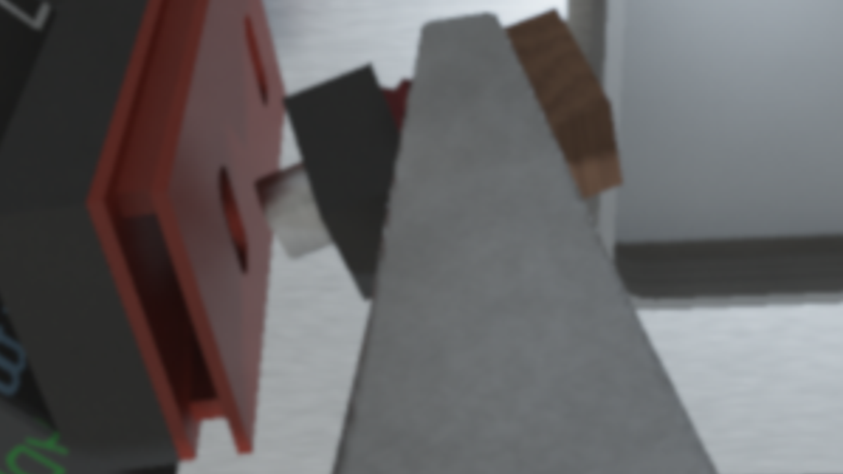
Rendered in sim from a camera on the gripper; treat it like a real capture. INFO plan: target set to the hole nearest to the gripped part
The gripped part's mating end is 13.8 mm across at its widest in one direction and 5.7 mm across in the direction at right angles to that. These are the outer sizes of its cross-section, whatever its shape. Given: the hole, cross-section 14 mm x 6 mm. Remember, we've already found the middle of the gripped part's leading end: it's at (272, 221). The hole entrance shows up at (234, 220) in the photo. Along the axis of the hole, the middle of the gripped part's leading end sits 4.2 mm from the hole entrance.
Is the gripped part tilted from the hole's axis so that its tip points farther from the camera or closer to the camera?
closer
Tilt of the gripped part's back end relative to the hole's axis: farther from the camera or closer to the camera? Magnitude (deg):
farther, 4 degrees
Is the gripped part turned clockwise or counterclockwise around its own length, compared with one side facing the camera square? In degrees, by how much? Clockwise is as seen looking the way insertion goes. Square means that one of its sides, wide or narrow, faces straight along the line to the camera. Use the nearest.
clockwise, 33 degrees
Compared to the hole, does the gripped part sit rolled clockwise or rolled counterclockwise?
counterclockwise
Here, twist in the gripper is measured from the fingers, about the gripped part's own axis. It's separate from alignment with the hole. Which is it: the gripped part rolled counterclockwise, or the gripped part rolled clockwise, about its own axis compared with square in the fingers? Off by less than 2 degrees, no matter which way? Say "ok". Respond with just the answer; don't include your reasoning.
counterclockwise
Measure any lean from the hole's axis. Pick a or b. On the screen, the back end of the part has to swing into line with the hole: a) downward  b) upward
a
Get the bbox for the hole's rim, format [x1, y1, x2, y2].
[219, 166, 248, 273]
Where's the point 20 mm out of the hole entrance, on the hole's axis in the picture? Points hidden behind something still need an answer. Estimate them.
(404, 196)
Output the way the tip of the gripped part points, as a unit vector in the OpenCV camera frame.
[-0.93, 0.37, 0.00]
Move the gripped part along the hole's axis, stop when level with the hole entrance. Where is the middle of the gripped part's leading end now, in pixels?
(237, 226)
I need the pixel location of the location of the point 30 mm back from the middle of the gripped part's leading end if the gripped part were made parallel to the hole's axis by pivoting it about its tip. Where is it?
(529, 185)
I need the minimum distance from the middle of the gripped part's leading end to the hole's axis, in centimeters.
0.18 cm
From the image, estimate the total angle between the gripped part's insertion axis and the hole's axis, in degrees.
14 degrees
